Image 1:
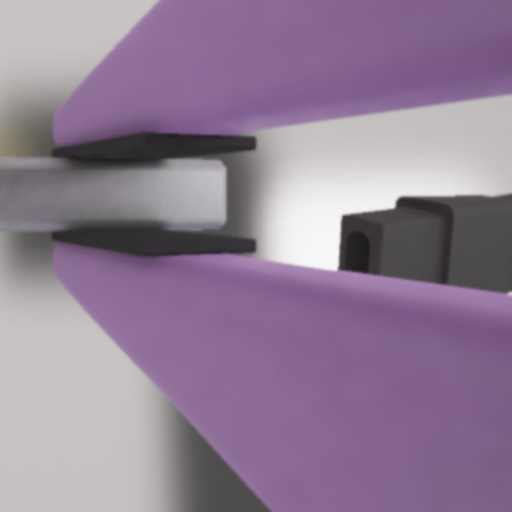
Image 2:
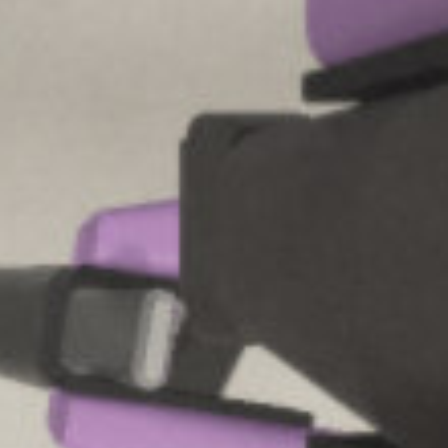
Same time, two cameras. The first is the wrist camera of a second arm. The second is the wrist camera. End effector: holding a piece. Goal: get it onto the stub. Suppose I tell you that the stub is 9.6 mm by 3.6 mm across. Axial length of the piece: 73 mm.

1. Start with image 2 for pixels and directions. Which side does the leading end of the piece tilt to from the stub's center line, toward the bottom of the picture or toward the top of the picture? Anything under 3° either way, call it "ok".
up
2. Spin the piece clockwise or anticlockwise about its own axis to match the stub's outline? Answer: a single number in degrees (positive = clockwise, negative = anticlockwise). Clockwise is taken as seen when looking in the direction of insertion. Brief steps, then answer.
Across its leading end, its midline runs from [226, 305] to [227, 137]
Matched to the stub, that would run from [211, 303] to [241, 138]
So it's rolled about 10° anticlockwise
Answer: 10
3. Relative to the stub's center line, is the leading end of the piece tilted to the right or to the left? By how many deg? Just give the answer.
8° right
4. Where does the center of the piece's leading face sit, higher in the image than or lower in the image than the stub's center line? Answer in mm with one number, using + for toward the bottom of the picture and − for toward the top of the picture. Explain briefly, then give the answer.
Leading end at [226, 221], stub at [158, 339]
Gap along the axis ≈ 22.7 mm
Pushed straight on, it lands at [156, 229]
Its miss has a component of 110.5 px toward the top of the picture
Scale that way ≈ 10.48 px/mm
Offset = 110.5 / 10.48 = 10.5 mm
Answer: -10.5
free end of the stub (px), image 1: [222, 194]
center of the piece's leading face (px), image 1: [356, 264]
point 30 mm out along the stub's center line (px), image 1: [408, 194]
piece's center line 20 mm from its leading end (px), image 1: [454, 248]
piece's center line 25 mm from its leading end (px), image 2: [284, 233]
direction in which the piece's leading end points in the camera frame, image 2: [-0.17, -0.07, 0.98]
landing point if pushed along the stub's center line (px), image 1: [216, 267]
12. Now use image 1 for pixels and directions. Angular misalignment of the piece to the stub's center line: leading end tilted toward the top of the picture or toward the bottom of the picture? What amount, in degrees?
5° down
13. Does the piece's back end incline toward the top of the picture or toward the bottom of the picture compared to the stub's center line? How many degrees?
5° up
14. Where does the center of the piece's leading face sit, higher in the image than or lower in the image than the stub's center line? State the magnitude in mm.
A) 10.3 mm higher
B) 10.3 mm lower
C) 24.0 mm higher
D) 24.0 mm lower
B
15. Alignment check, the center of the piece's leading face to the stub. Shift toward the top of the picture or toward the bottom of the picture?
up
